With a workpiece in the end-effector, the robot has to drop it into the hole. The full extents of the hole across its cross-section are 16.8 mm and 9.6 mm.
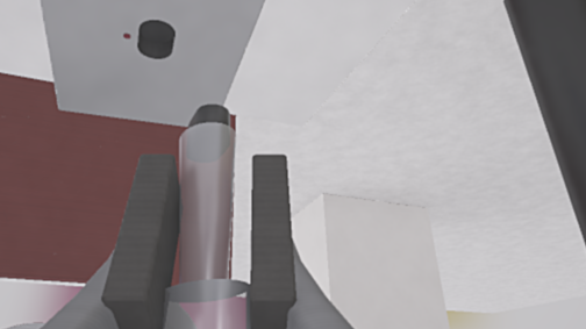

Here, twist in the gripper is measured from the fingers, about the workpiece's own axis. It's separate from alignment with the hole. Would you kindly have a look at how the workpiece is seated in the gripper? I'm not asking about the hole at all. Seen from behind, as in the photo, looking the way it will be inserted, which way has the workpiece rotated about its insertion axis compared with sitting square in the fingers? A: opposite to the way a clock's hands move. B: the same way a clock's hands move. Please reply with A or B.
B
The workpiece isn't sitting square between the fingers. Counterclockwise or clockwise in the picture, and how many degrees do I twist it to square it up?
Counterclockwise, 23°
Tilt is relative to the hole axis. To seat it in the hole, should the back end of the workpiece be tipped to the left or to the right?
left
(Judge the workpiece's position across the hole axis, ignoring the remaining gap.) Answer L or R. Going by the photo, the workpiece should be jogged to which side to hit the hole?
L
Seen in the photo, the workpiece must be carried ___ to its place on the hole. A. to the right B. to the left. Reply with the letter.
B
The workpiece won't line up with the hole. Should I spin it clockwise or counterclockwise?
Spin it 8° counterclockwise.
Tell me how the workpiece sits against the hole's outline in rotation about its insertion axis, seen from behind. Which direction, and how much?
Clockwise, 8 degrees
